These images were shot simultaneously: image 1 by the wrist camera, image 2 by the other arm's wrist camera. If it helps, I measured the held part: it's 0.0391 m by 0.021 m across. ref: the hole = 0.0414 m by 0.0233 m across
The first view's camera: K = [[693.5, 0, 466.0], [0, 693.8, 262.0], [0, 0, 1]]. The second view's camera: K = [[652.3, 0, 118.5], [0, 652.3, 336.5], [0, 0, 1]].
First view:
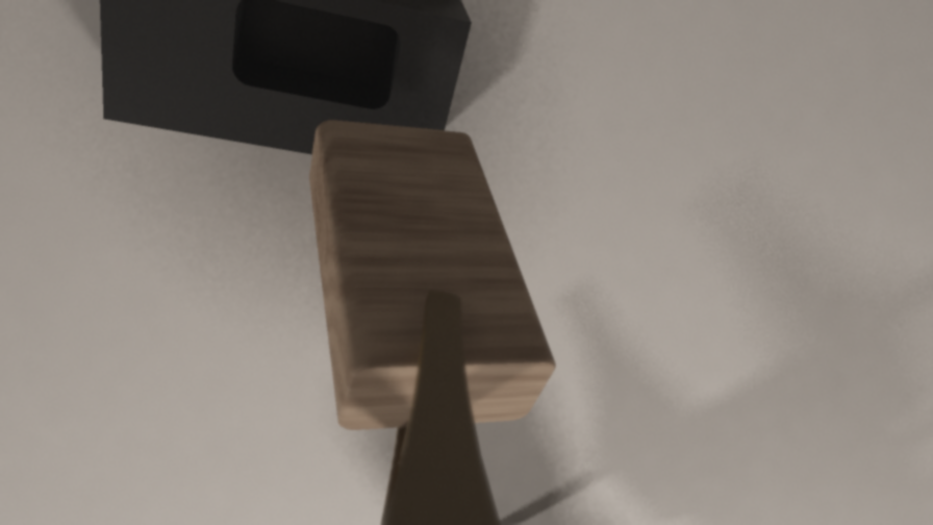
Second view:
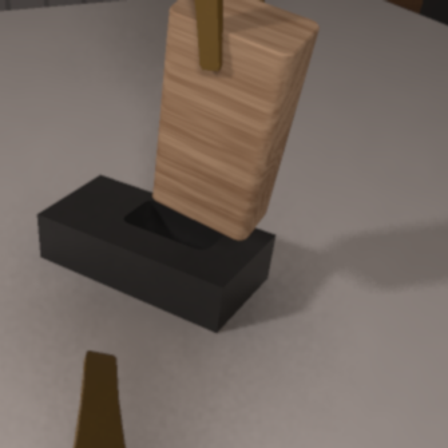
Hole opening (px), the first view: (316, 55)
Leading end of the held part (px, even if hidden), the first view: (390, 159)
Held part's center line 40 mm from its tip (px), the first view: (419, 276)
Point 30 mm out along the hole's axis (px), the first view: (309, 98)
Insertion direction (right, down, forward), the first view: [-0.12, -0.57, 0.82]
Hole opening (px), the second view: (175, 223)
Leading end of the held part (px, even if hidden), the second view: (209, 203)
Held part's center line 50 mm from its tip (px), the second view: (231, 81)
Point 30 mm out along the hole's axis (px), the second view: (180, 156)
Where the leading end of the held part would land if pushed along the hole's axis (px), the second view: (203, 256)
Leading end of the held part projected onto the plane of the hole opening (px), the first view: (387, 122)
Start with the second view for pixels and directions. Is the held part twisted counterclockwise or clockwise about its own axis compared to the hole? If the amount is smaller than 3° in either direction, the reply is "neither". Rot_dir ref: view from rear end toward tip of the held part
neither
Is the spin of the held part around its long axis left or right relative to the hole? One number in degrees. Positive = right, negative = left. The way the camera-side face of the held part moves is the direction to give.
1
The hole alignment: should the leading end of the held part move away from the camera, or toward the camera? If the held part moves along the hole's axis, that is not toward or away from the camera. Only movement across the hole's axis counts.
Away
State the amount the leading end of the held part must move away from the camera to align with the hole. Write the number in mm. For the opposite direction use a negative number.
23.0
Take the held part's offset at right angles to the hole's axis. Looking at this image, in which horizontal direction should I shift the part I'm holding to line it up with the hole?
To the left.
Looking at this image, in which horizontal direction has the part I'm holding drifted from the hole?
To the right.
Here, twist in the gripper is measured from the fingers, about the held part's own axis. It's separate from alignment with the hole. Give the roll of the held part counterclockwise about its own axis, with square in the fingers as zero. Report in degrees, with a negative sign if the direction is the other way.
1
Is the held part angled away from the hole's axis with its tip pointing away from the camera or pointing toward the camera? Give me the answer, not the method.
Away
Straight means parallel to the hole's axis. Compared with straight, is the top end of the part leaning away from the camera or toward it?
Toward
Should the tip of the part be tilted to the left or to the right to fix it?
The tip should be tilted to the right.
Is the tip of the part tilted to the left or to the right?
The tip is tilted to the left.
